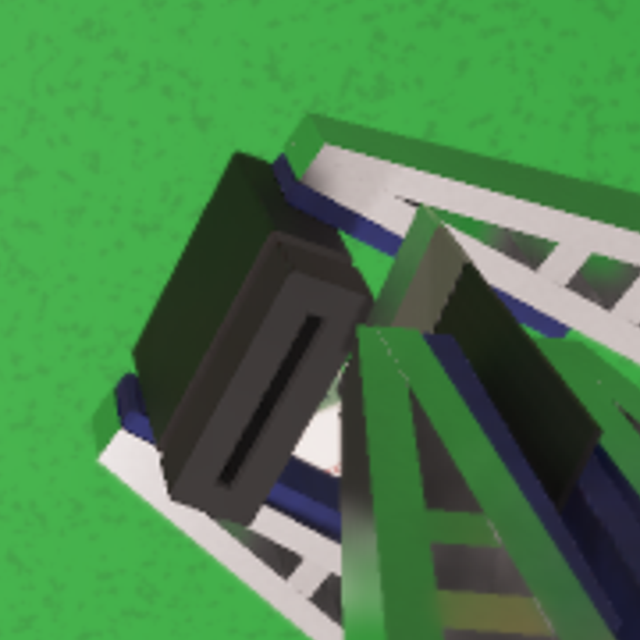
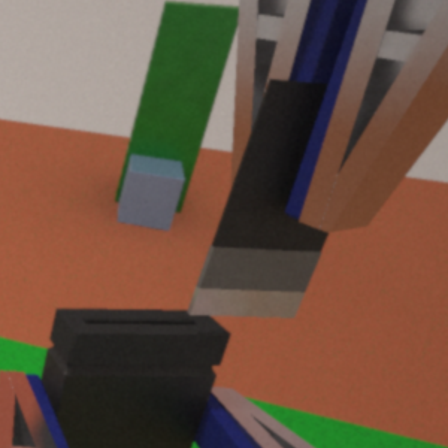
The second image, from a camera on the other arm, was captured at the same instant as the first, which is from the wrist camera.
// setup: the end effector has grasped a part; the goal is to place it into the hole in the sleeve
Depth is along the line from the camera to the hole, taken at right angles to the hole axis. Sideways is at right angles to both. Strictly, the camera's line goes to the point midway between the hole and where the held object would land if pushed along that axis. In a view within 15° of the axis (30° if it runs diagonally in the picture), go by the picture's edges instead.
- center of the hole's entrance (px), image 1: [269, 403]
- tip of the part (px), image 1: [381, 299]
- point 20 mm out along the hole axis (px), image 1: [333, 567]
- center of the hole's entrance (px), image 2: [141, 321]
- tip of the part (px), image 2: [241, 315]
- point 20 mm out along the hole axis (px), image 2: [179, 187]
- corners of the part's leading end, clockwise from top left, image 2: [186, 312], [290, 315], [294, 318], [190, 314]
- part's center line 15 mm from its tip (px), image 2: [280, 213]
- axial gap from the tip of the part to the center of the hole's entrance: 2.5 mm
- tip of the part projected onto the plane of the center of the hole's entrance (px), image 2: [235, 330]
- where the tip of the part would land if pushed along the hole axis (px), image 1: [372, 283]
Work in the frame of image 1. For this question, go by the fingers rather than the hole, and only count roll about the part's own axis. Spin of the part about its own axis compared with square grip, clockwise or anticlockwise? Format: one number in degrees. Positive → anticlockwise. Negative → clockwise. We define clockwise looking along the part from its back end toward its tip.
-13
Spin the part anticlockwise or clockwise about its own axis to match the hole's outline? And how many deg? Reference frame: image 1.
clockwise, 4 deg
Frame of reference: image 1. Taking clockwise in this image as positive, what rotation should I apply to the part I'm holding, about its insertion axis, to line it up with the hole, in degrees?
+4°
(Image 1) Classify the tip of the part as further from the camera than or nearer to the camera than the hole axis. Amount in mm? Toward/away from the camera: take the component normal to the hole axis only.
nearer, 6.8 mm
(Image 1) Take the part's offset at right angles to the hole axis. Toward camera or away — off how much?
6.8 mm toward the camera.
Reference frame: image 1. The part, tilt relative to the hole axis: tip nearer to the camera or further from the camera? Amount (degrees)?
further, 3 deg
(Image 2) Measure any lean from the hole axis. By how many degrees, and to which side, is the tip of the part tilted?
2° to the left
